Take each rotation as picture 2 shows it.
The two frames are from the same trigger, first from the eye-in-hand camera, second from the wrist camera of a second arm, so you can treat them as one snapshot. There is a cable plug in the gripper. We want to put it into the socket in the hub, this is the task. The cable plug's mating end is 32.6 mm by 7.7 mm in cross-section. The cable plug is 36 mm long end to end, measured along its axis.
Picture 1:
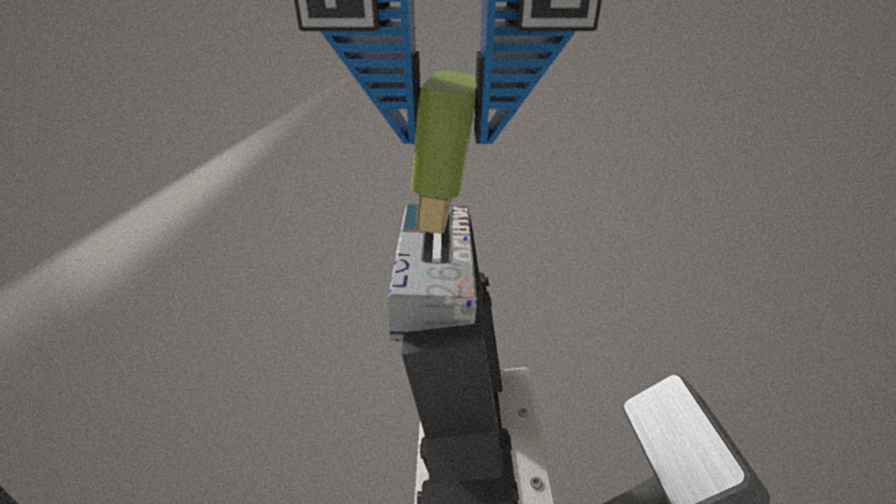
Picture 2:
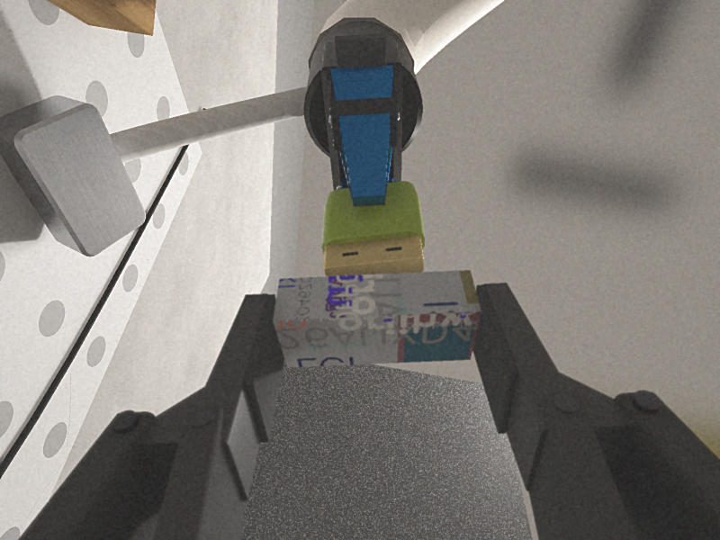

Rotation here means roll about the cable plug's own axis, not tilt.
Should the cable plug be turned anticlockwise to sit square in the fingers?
No
